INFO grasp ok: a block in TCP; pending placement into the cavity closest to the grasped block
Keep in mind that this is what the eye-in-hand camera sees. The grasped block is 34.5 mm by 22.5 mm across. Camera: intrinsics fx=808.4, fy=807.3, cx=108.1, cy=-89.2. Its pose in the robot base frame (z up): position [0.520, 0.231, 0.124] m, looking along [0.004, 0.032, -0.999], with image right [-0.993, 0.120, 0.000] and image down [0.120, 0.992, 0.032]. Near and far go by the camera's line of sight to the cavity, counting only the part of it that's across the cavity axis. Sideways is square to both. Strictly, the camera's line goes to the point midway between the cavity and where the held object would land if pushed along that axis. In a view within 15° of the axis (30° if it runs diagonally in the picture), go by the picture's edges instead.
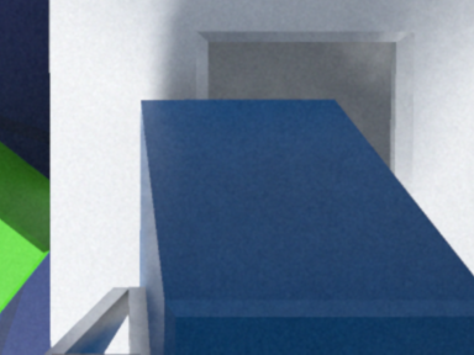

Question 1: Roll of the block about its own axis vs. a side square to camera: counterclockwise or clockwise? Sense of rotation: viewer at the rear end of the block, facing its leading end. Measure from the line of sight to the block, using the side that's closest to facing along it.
clockwise
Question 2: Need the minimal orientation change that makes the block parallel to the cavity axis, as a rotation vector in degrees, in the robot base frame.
[5, 0, 0]
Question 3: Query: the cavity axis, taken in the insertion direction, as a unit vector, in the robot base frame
[0.00, 0.00, -1.00]
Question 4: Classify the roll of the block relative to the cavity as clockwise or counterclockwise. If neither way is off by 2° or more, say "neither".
neither
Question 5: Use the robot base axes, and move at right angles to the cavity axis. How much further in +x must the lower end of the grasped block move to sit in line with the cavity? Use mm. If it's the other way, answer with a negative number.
-9.5
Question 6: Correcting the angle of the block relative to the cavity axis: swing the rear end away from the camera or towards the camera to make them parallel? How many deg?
towards, 5°
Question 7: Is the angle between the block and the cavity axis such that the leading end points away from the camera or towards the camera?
towards
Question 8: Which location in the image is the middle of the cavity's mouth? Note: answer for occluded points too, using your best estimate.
(304, 187)
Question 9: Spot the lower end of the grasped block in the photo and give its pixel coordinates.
(233, 236)
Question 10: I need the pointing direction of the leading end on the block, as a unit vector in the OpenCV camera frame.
[0.00, -0.12, 0.99]
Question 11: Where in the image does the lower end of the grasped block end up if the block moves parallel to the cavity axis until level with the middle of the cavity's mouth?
(230, 226)
